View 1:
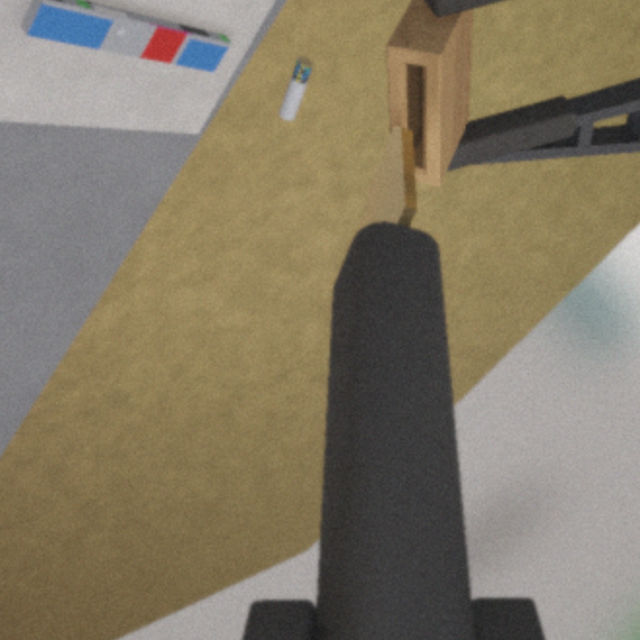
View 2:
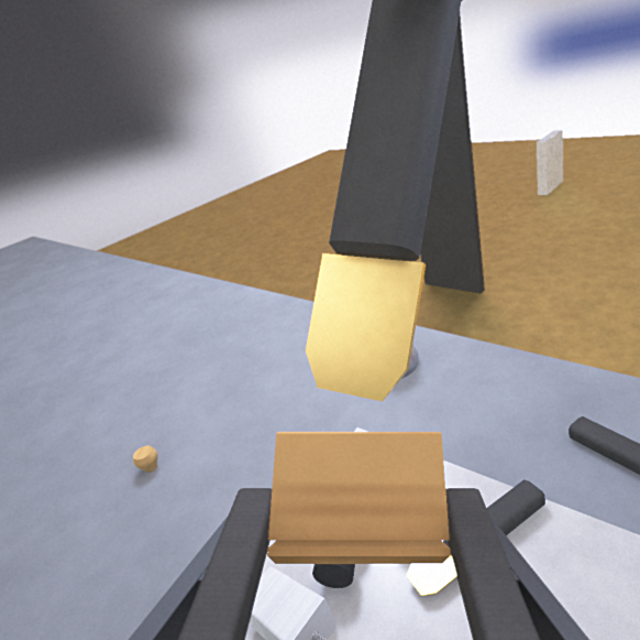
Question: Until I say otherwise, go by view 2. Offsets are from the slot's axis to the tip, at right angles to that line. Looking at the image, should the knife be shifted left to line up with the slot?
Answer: No
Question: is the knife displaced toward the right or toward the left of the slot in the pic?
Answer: toward the left
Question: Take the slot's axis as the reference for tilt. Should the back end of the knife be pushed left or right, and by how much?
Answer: Left, 10°
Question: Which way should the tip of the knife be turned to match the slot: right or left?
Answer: Right
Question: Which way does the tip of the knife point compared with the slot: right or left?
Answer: Left
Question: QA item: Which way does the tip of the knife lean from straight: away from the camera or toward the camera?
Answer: The tip leans 21° away from the camera.
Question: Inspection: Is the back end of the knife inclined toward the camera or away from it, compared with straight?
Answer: The back end is inclined 21° toward the camera.
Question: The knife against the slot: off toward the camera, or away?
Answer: away
